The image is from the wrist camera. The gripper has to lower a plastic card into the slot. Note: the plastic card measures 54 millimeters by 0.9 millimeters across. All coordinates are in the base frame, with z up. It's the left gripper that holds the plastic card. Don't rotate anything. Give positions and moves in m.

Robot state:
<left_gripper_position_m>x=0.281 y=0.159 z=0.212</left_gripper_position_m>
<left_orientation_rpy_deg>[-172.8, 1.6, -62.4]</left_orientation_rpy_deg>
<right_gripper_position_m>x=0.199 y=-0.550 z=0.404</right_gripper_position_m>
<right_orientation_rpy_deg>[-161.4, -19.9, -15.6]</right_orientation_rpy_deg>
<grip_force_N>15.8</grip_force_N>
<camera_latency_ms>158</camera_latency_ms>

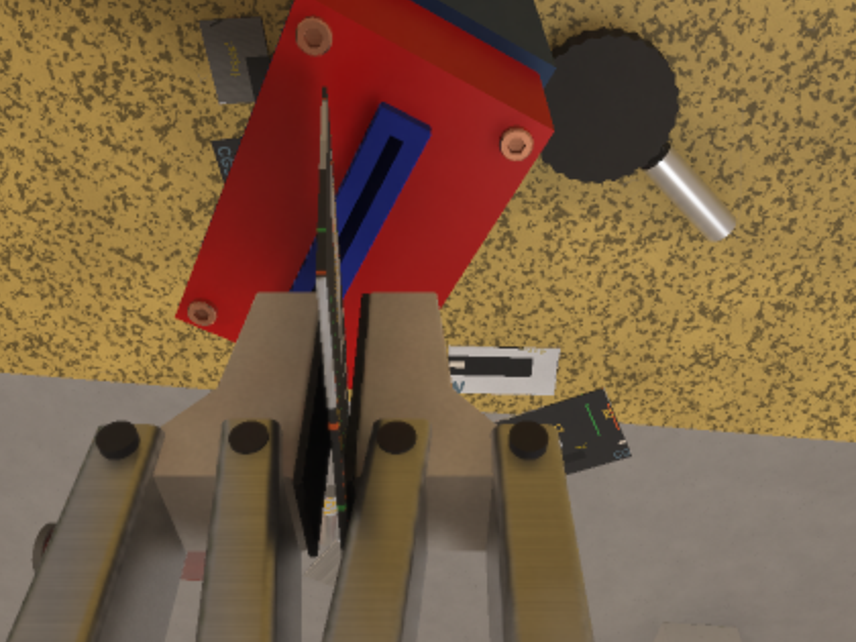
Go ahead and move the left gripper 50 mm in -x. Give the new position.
x=0.231 y=0.159 z=0.212
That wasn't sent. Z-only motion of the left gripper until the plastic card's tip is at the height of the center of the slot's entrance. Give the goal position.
x=0.281 y=0.159 z=0.209
